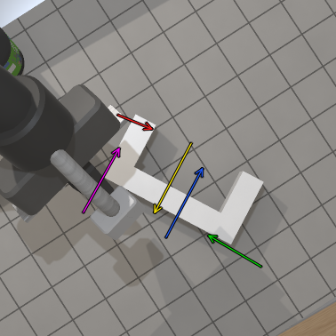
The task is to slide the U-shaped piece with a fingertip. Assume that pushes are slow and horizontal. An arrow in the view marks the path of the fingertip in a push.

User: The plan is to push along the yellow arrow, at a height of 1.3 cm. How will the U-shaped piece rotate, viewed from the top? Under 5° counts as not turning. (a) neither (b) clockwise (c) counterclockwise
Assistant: c
